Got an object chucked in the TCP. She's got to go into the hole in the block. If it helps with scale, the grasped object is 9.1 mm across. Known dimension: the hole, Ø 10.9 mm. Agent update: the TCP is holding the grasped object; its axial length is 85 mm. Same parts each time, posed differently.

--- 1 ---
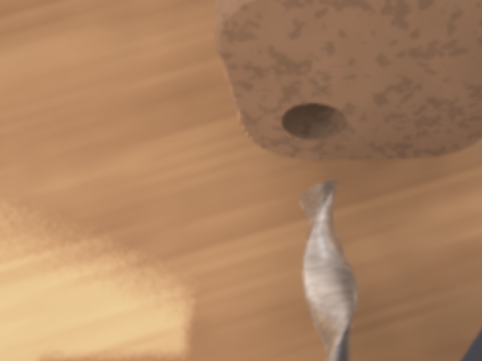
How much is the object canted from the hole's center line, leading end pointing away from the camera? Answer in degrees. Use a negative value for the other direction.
+1
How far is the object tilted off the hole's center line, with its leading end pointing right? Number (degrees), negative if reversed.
-6
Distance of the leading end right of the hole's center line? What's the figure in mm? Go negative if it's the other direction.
+0.5
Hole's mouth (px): (313, 122)
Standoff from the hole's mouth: 10.4 mm

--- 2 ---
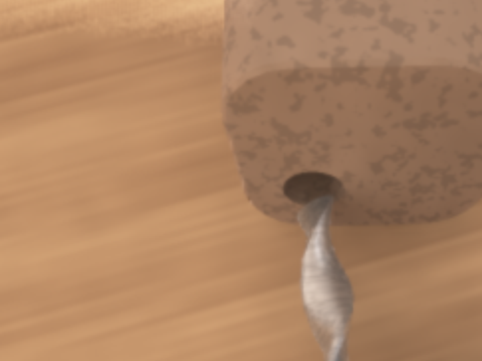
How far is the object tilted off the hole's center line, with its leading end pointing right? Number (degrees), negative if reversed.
-7
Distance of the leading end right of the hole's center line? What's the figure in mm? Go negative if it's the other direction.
+0.2
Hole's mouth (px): (313, 190)
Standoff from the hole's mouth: 1.9 mm

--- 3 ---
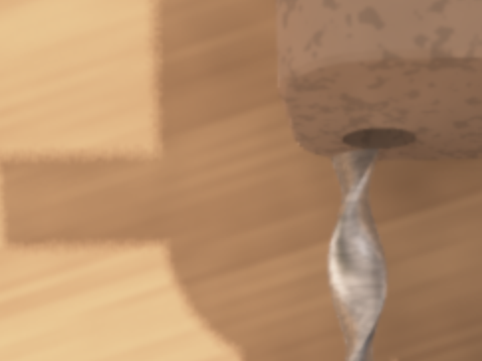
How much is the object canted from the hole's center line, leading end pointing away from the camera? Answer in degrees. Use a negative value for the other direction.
-2
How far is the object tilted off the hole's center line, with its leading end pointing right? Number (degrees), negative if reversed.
0
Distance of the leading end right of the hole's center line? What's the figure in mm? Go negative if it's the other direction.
-3.6
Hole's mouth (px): (379, 139)
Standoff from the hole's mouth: 2.1 mm

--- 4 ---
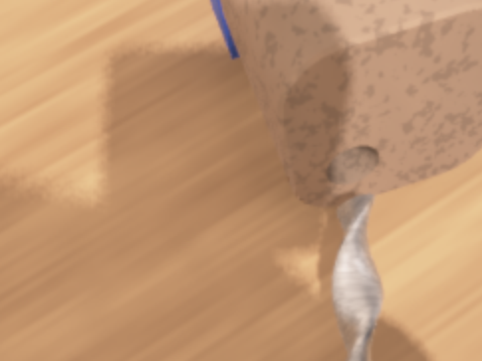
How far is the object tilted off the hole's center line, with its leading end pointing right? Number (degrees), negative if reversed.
+19
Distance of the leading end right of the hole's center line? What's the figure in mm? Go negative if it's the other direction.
-2.3
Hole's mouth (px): (352, 166)
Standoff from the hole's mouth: 11.8 mm

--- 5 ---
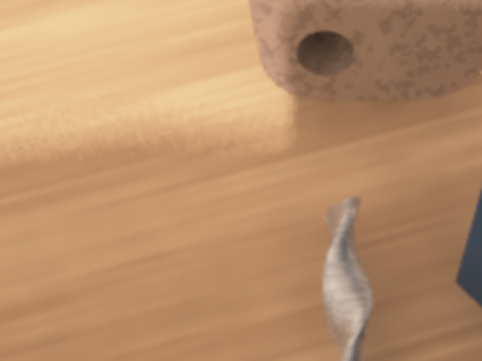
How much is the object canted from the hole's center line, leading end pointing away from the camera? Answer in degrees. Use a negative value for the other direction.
0
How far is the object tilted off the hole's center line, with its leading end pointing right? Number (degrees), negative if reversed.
-2
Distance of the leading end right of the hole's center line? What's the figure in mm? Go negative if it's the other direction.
+2.6
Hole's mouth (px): (325, 54)
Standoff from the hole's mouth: 29.4 mm

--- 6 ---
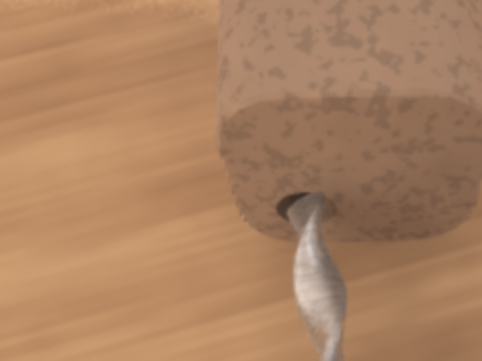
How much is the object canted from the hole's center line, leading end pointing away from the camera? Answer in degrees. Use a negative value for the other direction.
-1
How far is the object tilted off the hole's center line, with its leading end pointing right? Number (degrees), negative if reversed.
-9
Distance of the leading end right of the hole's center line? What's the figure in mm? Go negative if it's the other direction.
-0.1
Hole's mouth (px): (306, 209)
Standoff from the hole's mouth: 0.8 mm

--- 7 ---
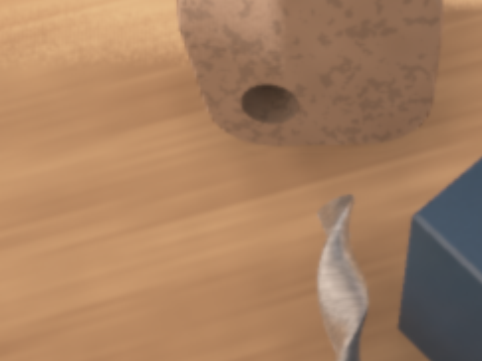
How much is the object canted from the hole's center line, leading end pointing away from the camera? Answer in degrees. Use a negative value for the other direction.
+1
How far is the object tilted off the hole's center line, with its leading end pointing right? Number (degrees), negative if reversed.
-3
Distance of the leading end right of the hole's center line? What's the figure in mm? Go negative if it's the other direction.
+12.1
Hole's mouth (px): (269, 104)
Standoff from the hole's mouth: 22.3 mm

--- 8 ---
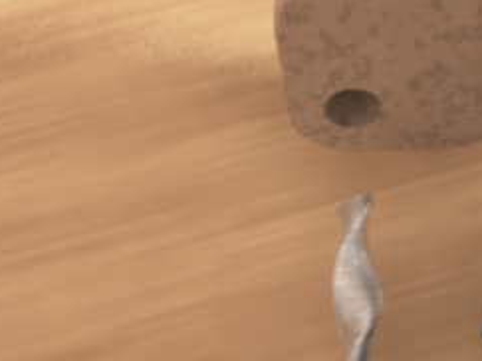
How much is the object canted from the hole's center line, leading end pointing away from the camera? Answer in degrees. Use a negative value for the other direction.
0
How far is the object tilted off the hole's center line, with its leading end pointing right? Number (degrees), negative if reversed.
0
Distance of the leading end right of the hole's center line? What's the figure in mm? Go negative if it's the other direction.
0.0
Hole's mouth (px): (353, 109)
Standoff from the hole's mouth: 20.0 mm
